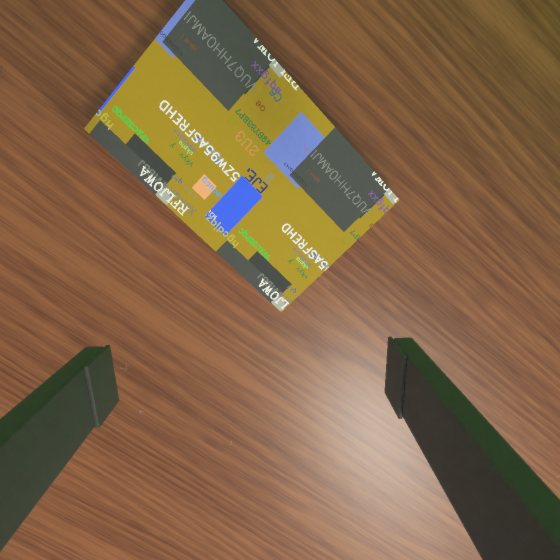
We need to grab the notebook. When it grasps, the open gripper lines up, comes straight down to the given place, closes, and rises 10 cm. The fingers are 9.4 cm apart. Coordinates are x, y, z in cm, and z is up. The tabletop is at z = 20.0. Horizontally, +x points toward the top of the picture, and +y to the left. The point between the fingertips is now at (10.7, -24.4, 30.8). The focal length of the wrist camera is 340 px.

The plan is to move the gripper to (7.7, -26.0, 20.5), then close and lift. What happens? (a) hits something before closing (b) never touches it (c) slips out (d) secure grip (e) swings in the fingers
b
